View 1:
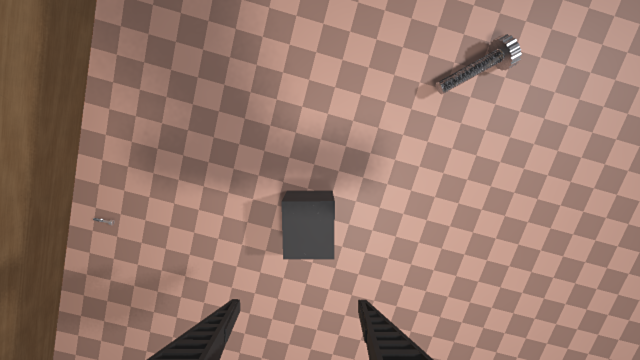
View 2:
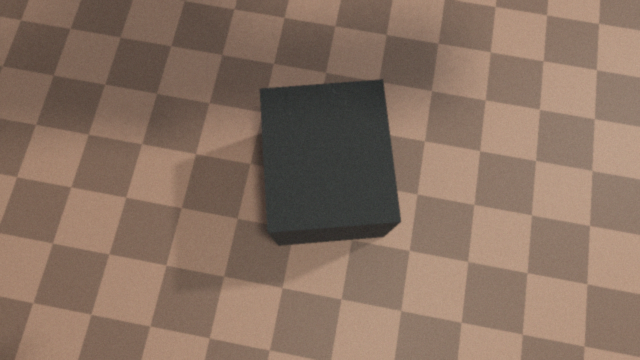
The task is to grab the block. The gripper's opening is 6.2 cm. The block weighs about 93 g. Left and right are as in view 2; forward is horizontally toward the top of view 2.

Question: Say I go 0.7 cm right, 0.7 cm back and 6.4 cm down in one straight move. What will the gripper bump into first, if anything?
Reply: Nothing
